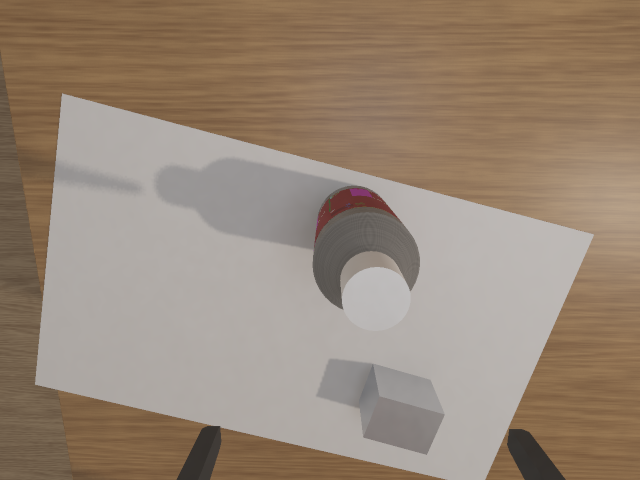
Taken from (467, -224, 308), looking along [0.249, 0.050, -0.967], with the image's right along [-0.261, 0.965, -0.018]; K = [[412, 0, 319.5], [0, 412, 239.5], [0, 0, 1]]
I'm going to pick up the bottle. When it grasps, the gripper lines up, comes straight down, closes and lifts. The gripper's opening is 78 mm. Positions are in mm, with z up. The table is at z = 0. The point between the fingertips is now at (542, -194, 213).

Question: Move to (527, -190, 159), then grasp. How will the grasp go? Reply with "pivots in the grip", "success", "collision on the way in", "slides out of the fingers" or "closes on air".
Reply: closes on air

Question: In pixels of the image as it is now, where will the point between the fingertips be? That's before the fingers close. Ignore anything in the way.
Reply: (371, 308)

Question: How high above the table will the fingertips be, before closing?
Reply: 159 mm
